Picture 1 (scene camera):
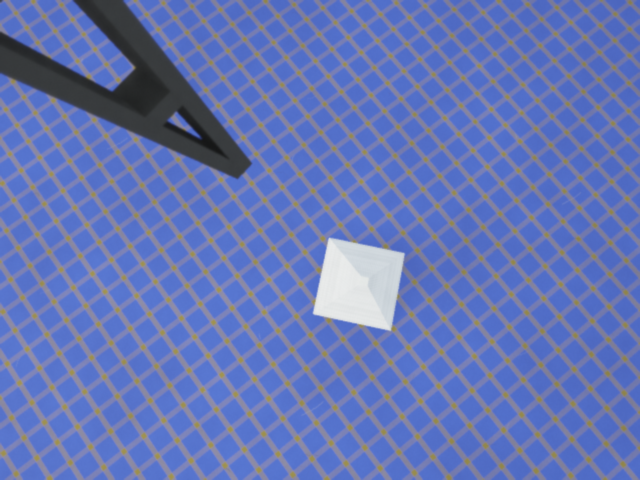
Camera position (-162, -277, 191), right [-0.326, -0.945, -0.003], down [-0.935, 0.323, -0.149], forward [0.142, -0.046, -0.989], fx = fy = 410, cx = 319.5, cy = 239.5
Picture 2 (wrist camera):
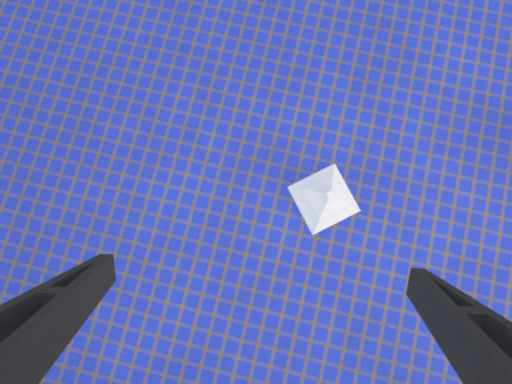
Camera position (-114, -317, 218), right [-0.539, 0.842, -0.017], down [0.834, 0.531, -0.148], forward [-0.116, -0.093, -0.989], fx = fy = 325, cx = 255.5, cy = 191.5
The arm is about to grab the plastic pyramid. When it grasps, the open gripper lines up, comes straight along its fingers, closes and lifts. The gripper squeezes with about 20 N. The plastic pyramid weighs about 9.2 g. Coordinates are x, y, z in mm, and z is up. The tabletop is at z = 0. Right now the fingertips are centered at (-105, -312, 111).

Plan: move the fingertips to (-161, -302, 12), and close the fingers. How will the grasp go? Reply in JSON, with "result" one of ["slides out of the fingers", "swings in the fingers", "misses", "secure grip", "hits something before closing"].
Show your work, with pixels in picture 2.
Open fingertips: (247, 188) and (395, 194)
Their height above the table: 12 mm
Way in: clear.
The fingers overlap it by 10 mm from their tips.
They meet a corner or a slope.
That's too steep for friction to hold.
Answer: {"result": "slides out of the fingers"}

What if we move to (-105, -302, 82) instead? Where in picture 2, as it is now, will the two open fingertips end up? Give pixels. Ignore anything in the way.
(165, 275) and (398, 286)

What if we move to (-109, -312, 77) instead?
(156, 253) and (377, 263)

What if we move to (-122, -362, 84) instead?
(72, 162) and (293, 171)

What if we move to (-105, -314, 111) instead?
(109, 263) and (402, 277)
